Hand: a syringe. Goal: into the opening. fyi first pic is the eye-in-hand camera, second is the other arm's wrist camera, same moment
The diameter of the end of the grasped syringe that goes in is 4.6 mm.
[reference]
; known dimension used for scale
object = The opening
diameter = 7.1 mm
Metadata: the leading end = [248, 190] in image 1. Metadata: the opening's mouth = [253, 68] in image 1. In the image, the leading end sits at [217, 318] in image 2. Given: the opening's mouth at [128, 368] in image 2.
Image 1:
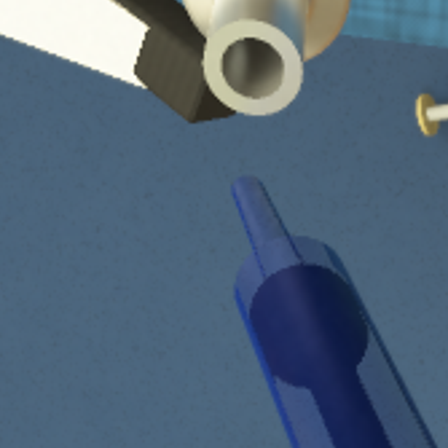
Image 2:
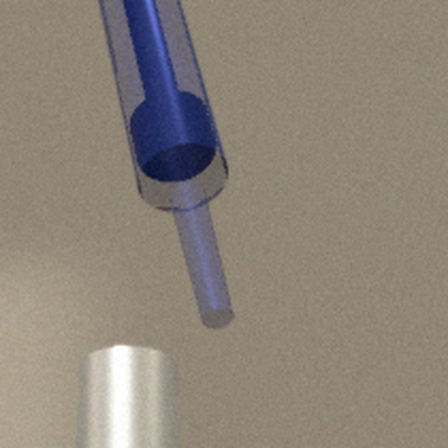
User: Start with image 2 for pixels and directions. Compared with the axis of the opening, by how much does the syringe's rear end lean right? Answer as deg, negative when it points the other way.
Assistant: -9

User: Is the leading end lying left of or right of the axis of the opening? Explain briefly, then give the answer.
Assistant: Leading end at [217, 318], opening at [128, 368]
Gap along the axis ≈ 7.9 mm
Pushed straight in, it lands at [220, 381]
Its miss has a component of 92.0 px right
Scale that way ≈ 9.15 px/mm
Offset = 92.0 / 9.15 = 10.1 mm
Final answer: Right

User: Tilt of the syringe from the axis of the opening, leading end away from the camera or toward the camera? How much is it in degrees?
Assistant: 12 degrees toward

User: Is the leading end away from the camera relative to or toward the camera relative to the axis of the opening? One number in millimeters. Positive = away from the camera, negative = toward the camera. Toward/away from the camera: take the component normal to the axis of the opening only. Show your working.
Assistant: Image 2: leading end at [217, 318], opening at [128, 368]
Image 1: leading end at [248, 190], opening at [253, 68]
Let g be the gap along the axis, d the offset away from image 2's camera, and s the offset to the right in image 2
s ≈ 10.1 mm
In image 2 it looks 5.6 mm out along the axis: 0.91 g - 0.42 d + 0.02 s = 5.6
In image 1 it looks 1.4 mm across the axis (right is positive): 0.97 d - 0.25 s = 1.4
Solving: g = 7.8 mm, d = 4.0 mm
Final answer: 4.0
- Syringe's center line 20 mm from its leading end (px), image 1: [285, 273]
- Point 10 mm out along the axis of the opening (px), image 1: [247, 107]
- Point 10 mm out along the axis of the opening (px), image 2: [128, 287]
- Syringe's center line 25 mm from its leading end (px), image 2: [180, 169]
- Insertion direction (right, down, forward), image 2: [0.00, 0.91, -0.42]
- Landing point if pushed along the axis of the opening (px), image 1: [252, 158]

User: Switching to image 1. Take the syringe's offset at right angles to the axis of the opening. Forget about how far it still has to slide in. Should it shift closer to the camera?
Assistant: Yes

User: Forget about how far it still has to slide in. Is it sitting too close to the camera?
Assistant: No
